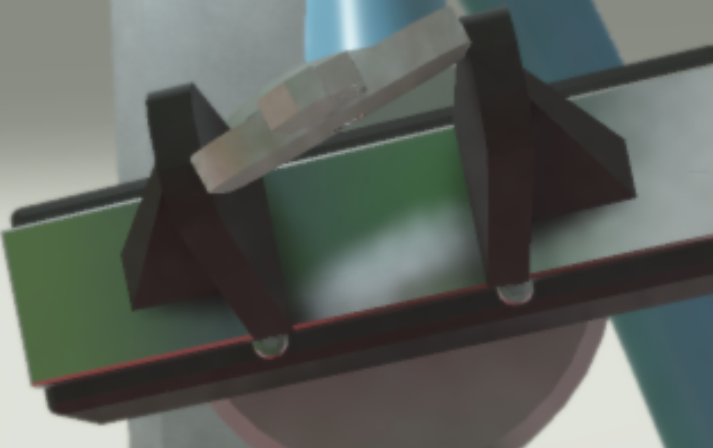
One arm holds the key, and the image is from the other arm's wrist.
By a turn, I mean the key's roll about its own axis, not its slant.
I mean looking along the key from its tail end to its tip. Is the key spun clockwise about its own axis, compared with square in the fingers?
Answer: Yes
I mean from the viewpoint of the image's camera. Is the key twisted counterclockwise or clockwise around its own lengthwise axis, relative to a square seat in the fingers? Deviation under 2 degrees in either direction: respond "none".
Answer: Counterclockwise
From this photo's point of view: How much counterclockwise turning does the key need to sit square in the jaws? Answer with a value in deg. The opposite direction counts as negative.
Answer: -17
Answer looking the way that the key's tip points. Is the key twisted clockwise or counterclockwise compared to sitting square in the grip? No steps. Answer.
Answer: Clockwise
